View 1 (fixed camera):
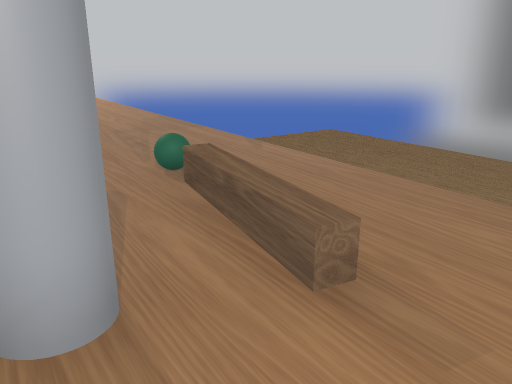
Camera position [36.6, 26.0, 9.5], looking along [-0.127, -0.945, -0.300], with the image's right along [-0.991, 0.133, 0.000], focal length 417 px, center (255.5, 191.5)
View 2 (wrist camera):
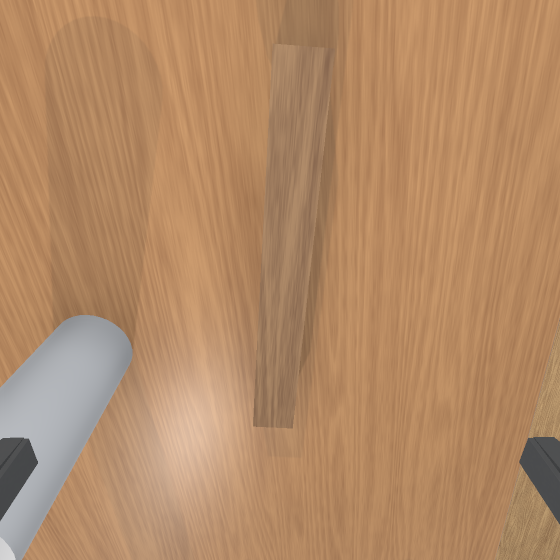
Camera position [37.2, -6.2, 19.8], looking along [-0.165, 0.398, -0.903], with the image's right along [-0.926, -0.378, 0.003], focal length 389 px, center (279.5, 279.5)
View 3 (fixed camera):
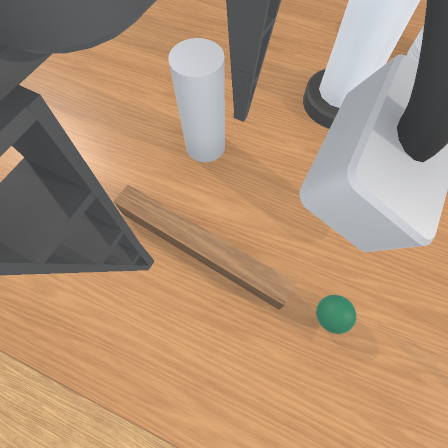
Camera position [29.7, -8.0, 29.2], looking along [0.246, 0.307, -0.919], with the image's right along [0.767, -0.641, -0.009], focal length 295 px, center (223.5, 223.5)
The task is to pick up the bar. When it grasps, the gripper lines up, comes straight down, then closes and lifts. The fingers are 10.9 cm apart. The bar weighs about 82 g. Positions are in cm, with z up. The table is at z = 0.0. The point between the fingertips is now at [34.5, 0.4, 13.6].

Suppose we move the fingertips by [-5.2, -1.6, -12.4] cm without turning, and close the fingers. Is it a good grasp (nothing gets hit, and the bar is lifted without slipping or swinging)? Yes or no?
No
